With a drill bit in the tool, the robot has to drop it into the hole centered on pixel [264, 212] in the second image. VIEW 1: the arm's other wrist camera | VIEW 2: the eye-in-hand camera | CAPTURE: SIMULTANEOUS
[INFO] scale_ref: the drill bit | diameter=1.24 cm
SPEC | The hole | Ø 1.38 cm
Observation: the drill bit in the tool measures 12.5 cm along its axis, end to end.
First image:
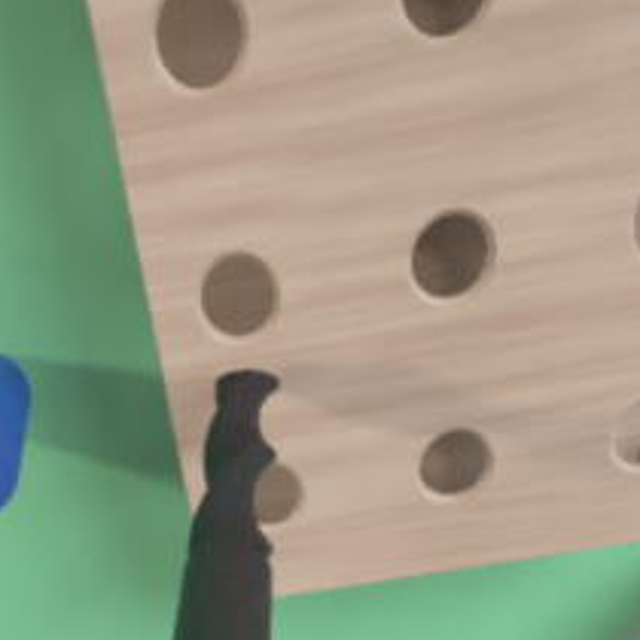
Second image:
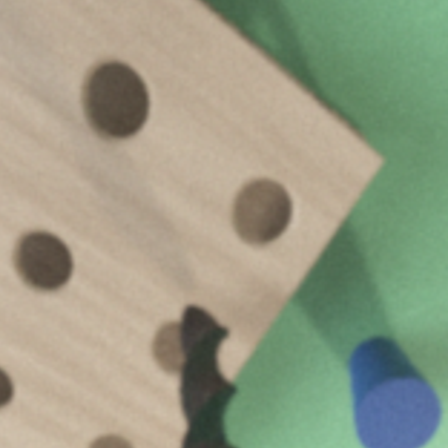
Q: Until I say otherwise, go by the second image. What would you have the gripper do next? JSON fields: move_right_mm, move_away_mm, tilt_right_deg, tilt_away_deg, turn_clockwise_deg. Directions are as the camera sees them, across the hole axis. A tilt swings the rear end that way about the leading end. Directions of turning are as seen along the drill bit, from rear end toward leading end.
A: {"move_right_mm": 14.7, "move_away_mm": -22.3, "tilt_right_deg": -3, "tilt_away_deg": -1, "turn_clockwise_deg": 0}
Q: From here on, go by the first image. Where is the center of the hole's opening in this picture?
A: [266, 498]
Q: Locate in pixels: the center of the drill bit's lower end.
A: [247, 384]
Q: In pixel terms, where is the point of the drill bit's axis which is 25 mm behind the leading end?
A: [241, 440]
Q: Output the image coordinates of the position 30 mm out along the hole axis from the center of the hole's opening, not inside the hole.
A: [271, 567]
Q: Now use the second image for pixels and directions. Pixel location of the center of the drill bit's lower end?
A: [204, 322]
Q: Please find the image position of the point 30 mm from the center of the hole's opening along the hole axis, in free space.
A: [269, 247]
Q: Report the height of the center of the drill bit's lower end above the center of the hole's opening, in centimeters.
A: 0.90 cm
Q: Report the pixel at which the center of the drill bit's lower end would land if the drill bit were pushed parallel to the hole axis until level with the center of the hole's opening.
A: [205, 310]
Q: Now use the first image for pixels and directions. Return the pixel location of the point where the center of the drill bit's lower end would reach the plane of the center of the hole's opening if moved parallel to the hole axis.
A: [246, 368]
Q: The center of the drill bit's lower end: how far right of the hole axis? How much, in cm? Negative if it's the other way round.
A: -0.26
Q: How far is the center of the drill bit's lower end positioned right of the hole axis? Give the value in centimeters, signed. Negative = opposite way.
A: -0.26
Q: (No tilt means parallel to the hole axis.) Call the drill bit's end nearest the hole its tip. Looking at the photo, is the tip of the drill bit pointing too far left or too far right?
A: It's pointing too far right.
